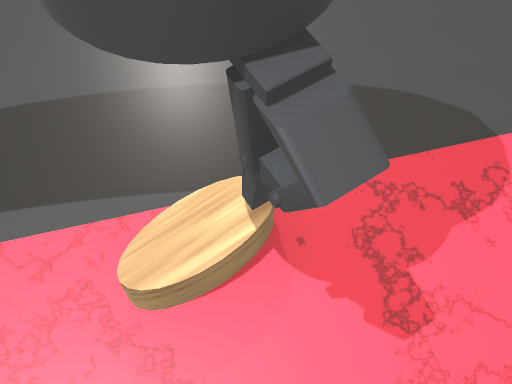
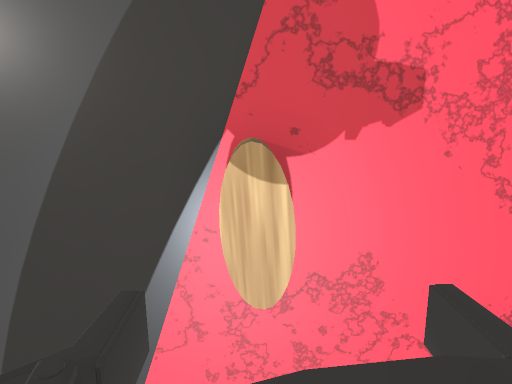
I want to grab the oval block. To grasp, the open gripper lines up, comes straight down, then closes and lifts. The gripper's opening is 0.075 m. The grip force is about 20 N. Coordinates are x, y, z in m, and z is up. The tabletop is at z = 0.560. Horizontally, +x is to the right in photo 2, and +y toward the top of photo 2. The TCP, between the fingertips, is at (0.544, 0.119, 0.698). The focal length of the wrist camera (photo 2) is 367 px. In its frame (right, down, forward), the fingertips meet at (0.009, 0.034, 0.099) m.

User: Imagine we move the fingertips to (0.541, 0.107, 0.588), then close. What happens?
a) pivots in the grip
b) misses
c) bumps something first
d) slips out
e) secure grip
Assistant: e

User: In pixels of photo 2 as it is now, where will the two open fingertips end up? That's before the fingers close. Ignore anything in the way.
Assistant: (194, 233) and (326, 231)
